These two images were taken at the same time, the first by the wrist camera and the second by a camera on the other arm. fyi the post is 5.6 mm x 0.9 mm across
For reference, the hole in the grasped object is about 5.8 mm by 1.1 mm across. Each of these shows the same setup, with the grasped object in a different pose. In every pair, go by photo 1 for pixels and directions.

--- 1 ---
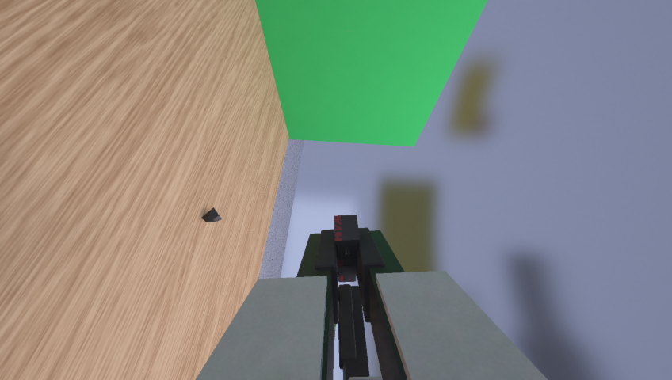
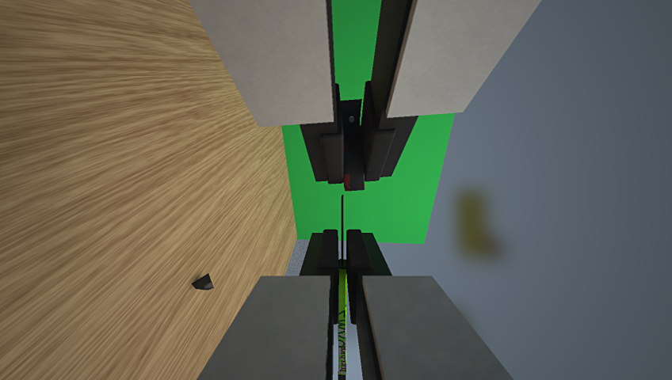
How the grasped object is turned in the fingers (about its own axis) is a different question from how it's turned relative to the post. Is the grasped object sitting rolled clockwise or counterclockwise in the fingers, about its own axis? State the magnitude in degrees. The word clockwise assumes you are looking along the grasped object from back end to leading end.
0 deg
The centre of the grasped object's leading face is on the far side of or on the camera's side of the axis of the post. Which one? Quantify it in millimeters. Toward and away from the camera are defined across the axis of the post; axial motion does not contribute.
Far side, 6.8 mm

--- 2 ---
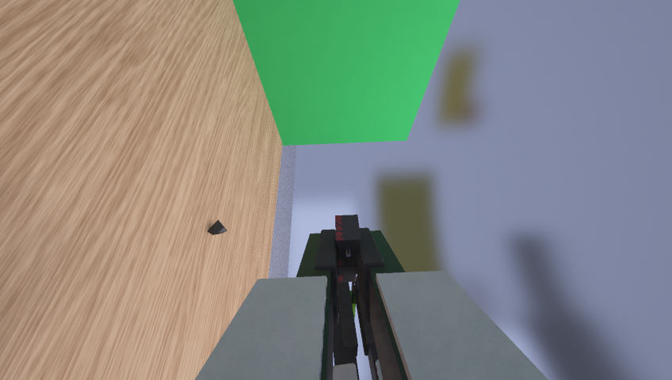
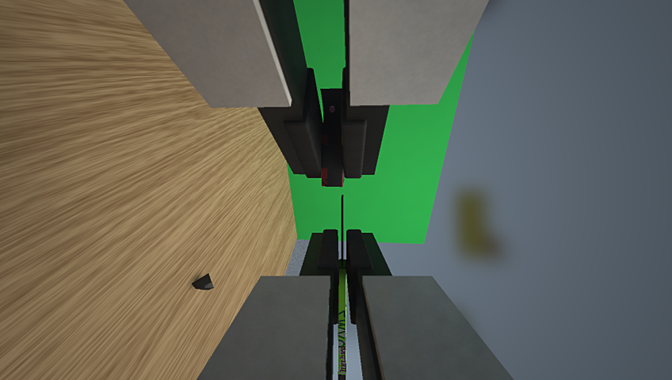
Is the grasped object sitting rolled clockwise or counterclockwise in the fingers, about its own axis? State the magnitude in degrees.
0 deg
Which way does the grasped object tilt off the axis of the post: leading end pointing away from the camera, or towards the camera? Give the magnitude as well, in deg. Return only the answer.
0 deg
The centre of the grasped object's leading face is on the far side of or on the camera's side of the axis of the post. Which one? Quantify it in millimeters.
Camera's side, 0.3 mm
